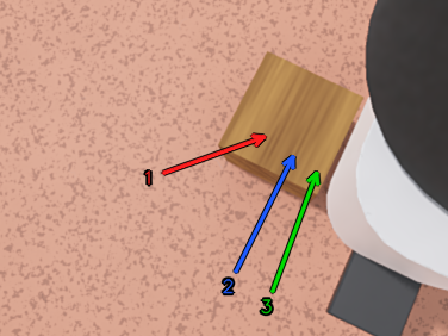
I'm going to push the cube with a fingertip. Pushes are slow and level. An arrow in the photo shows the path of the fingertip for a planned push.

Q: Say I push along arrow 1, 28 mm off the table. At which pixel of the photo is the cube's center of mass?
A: [289, 131]

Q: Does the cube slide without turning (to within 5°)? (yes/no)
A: yes
